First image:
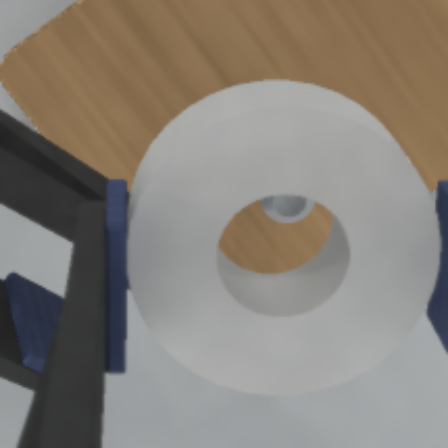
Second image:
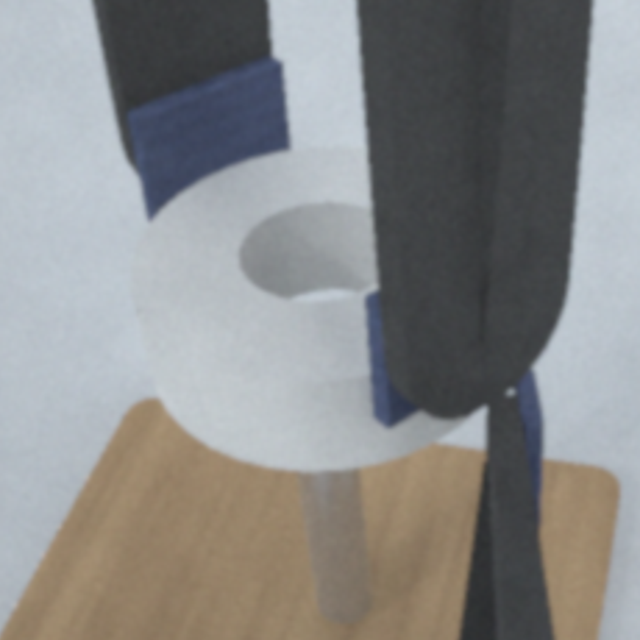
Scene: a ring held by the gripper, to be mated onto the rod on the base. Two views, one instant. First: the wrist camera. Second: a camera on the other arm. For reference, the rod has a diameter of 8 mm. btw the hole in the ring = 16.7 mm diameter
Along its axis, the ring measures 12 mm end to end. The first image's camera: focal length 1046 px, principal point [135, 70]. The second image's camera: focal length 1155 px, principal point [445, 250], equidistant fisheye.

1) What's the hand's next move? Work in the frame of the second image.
It's lined up and straight, so push it straight on.
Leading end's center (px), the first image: [271, 218]
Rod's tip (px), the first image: [289, 201]
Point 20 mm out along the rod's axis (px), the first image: [311, 264]
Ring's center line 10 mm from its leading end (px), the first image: [280, 249]
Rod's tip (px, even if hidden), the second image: [314, 360]
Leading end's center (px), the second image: [329, 338]
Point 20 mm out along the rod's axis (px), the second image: [298, 216]
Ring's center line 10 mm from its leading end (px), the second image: [321, 265]
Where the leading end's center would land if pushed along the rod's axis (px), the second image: [332, 374]
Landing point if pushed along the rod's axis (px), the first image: [266, 202]
